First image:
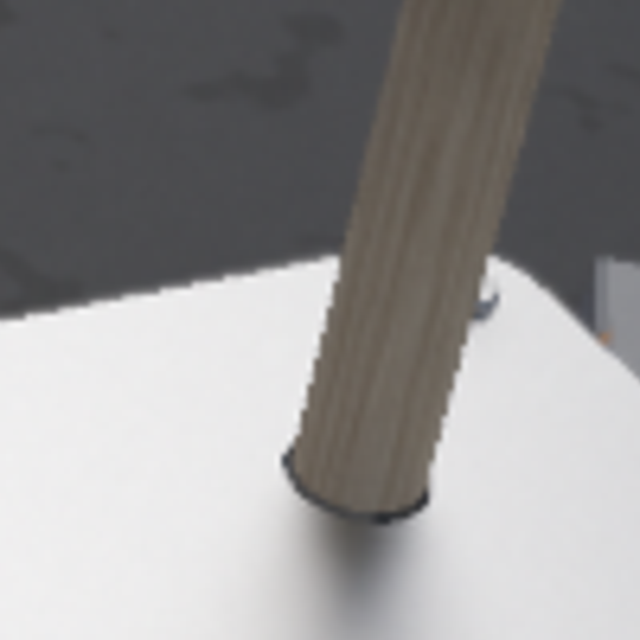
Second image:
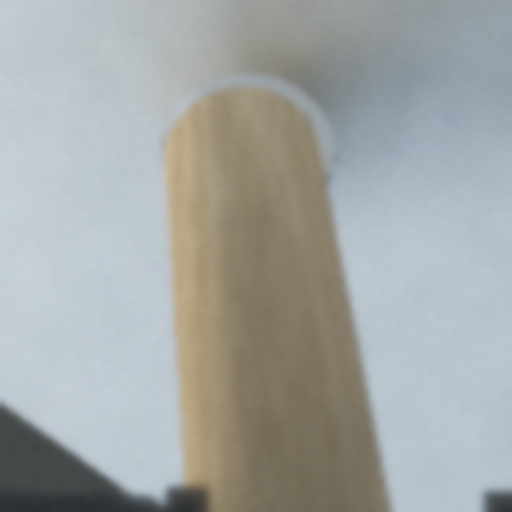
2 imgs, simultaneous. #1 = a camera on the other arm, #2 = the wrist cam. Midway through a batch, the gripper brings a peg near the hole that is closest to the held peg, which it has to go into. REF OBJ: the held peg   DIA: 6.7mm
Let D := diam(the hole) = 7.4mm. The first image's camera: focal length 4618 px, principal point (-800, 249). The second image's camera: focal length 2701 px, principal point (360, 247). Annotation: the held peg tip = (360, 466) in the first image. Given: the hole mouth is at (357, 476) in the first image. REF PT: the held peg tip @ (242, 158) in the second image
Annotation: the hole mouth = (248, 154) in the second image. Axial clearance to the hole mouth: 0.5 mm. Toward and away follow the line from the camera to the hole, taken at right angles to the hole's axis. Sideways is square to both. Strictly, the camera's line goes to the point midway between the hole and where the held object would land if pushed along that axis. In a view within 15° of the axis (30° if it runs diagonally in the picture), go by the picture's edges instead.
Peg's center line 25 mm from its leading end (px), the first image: (465, 63)
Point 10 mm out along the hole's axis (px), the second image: (238, 251)
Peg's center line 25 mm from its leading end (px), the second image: (278, 438)
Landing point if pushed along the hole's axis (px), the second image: (243, 154)
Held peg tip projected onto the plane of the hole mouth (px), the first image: (358, 473)
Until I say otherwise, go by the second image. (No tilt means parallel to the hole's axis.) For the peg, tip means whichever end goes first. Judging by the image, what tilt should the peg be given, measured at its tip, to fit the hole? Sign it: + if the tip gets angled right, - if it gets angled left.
5°
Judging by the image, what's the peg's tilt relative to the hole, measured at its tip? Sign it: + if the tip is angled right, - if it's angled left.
-5°
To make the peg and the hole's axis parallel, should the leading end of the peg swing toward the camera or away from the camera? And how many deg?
Toward, 1°
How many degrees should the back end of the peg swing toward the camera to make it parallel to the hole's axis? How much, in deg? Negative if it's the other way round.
-1
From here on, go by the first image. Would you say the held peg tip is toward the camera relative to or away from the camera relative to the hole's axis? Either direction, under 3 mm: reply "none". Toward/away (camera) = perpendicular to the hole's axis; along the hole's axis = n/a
none
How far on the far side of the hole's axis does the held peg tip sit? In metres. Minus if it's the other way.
0.0002
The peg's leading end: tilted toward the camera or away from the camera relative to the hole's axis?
Away
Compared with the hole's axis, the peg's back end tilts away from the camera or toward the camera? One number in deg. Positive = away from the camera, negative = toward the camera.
-5
